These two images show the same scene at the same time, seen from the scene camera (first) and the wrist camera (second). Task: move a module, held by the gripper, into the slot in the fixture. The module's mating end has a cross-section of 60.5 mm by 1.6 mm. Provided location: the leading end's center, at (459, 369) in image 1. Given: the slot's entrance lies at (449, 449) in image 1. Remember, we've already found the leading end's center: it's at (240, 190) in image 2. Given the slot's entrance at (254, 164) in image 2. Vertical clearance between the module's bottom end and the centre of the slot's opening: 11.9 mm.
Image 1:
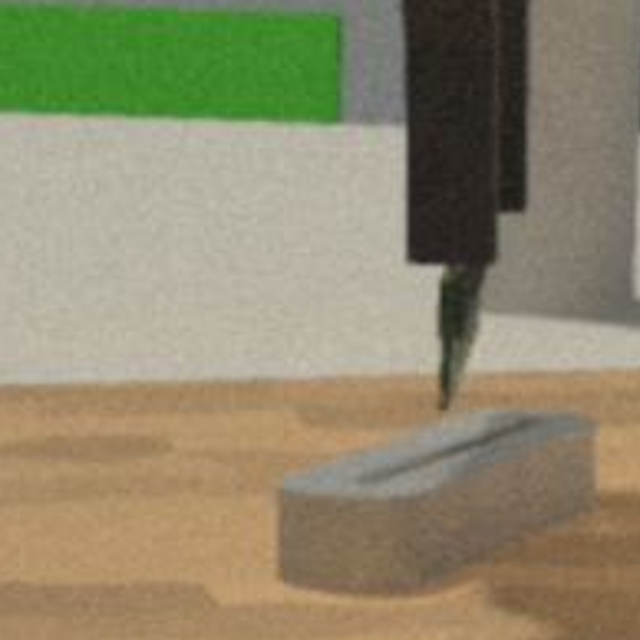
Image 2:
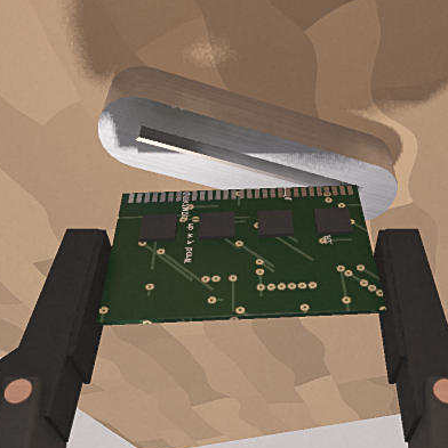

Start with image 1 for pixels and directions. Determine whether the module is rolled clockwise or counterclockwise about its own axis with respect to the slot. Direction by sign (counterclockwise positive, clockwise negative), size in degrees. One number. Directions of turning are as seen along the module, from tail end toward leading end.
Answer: 20
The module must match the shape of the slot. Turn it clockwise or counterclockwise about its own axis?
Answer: clockwise
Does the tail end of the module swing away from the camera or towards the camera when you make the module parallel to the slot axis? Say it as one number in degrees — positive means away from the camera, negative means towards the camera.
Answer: 3
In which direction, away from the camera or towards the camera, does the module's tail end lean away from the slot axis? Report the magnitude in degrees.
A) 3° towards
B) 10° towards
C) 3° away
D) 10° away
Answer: A
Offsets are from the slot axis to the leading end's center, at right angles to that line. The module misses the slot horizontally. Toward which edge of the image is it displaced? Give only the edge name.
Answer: right
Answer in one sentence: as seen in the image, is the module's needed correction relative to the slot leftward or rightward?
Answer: Its needed correction is leftward.
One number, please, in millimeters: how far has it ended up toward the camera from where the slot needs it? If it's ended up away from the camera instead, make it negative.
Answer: -3.2 mm
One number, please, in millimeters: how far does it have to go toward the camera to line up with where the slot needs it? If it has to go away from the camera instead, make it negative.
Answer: +3.2 mm
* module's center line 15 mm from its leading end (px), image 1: (464, 272)
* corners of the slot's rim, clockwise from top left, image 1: (348, 481), (518, 419), (540, 421), (372, 483)
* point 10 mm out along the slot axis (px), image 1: (450, 385)
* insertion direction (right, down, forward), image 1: [-0.02, 0.95, 0.31]
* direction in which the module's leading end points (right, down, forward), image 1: [-0.06, 0.93, 0.36]
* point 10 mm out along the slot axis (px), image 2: (253, 189)
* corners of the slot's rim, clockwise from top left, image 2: (140, 127), (359, 188), (354, 197), (138, 138)
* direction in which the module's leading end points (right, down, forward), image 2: [-0.05, -0.74, 0.67]
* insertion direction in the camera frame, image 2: [-0.01, -0.77, 0.64]
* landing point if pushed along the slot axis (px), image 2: (242, 161)
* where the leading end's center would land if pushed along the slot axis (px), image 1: (457, 446)
